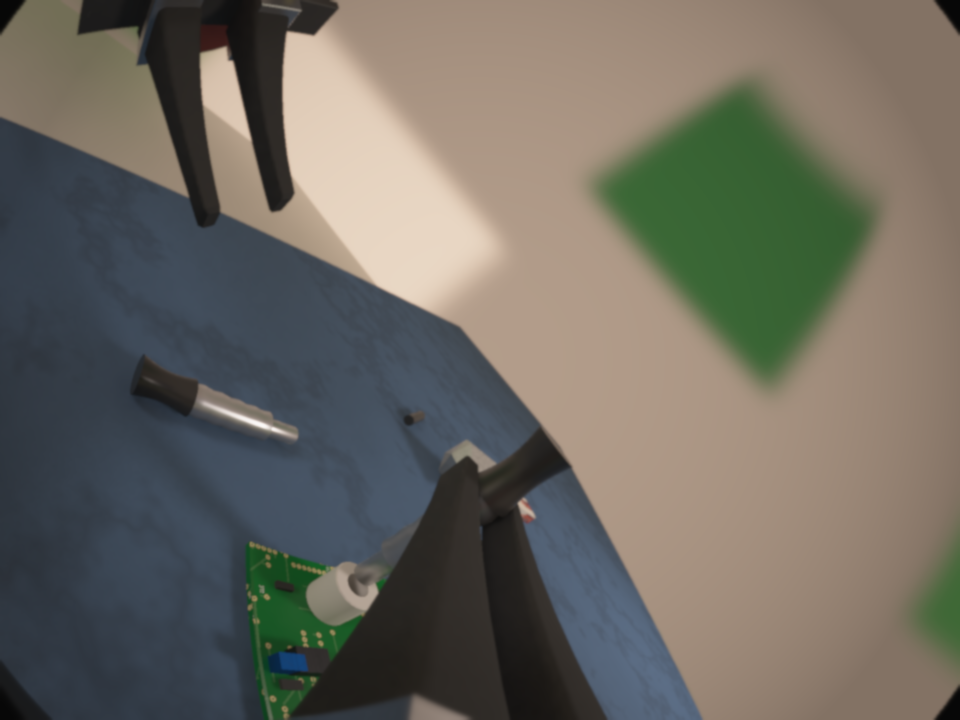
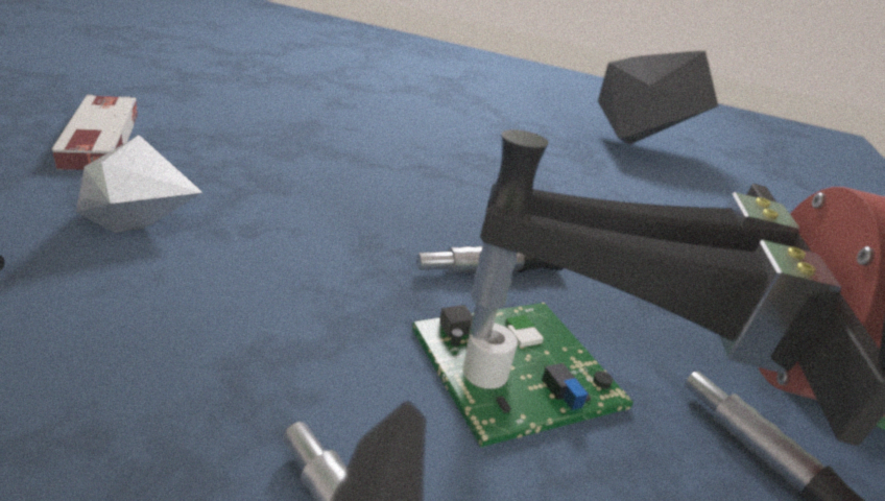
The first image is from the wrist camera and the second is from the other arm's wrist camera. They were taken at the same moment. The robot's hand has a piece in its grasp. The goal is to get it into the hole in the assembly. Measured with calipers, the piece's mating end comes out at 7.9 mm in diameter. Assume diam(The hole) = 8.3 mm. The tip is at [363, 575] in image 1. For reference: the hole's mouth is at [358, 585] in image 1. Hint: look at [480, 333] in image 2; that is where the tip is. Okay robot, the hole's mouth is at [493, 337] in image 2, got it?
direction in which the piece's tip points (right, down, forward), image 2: [-0.15, 0.86, 0.49]
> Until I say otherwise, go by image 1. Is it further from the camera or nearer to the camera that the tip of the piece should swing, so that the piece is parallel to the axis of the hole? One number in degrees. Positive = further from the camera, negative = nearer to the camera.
1
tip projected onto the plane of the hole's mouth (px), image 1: [362, 575]
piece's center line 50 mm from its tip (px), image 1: [487, 496]
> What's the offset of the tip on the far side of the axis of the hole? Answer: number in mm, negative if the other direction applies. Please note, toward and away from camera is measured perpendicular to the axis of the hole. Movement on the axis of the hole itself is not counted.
4.6
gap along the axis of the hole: 0.2 mm
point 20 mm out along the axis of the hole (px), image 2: [505, 291]
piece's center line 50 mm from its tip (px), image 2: [509, 207]
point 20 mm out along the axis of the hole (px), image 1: [402, 558]
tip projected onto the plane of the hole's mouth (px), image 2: [480, 333]
